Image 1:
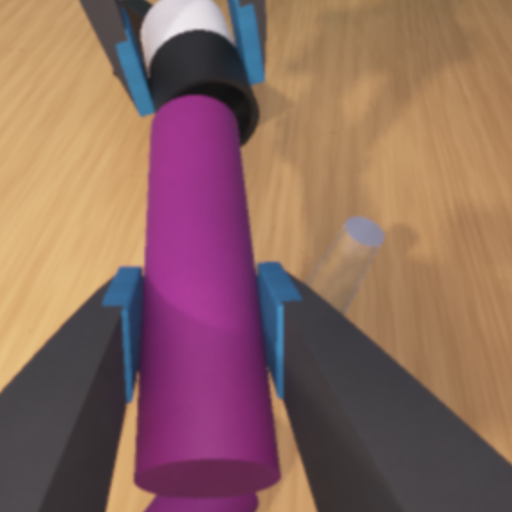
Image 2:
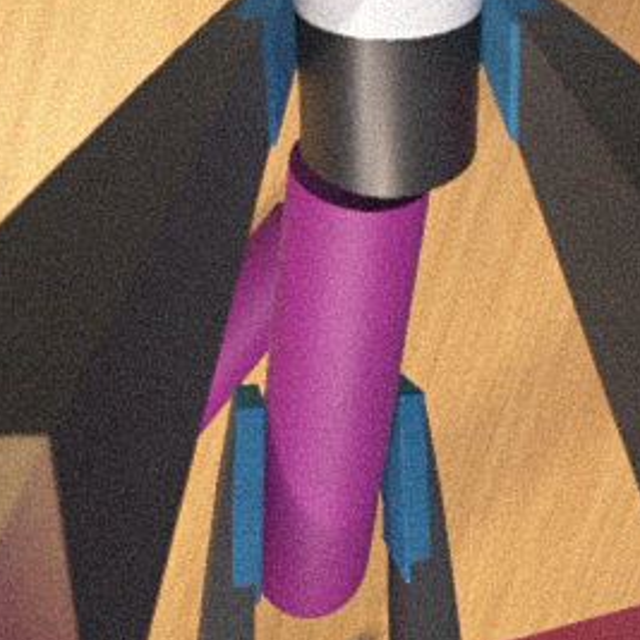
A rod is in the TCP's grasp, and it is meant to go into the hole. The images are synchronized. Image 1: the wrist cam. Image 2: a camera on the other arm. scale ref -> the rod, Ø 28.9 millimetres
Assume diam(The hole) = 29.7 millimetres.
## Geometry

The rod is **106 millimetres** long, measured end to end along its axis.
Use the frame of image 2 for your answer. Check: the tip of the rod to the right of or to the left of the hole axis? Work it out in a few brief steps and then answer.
Tip at [361, 162], hole at [388, 137]
Gap along the axis ≈ 4.5 mm
Pushed straight in, it lands at [360, 142]
Its miss has a component of 27.5 px to the left
Scale that way ≈ 5.06 px/mm
Offset = 27.5 / 5.06 = 5.4 mm
Answer: Left

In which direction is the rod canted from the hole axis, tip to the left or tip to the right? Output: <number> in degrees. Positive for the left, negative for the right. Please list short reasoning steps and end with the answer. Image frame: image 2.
Tip at [361, 162]
50 mm back along its center line: [334, 360]
If it were straight, that would be at [364, 358]
The difference has a component of 29.9 px to the left
At about 4.59 px/mm, that's 29.9 / 4.59 = 6.5 mm
Its rear end leans asin(6.5 / 50) = 7° that way, so its tip points to the right
Answer: -7

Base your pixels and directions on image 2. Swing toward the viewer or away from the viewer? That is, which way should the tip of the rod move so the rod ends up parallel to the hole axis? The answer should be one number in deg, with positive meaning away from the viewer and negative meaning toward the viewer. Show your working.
Tip at [361, 162]
50 mm back along its center line: [334, 360]
If it were straight, that would be at [364, 358]
The difference has a component of 3.7 px toward the viewer
At about 4.13 px/mm, that's 3.7 / 4.13 = 0.9 mm
Its rear end leans asin(0.9 / 50) = 1° that way, so its tip points away from the viewer
Answer: -1

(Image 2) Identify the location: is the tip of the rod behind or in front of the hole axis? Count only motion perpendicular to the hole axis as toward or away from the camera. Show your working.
Image 2: tip at [361, 162], hole at [388, 137]
Image 1: tip at [194, 132], hole at [208, 122]
Let g be the gap along the axis, d the offset away from image 2's camera, and s the offset to the right in image 2
s ≈ -5.4 mm
In image 2 it looks 4.7 mm out along the axis: 0.83 g - 0.56 d - 0.01 s = 4.7
In image 1 it looks 1.5 mm out along the axis: 0.63 g + 0.77 d + 0.02 s = 1.5
Solving: g = 4.5 mm, d = -1.6 mm
Answer: In front
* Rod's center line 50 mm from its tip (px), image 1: [198, 253]
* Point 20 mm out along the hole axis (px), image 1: [219, 162]
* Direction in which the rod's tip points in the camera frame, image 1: [-0.02, -0.76, 0.65]
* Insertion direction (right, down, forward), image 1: [-0.15, -0.74, 0.65]
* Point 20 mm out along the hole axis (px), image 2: [388, 221]
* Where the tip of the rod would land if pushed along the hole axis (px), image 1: [192, 123]
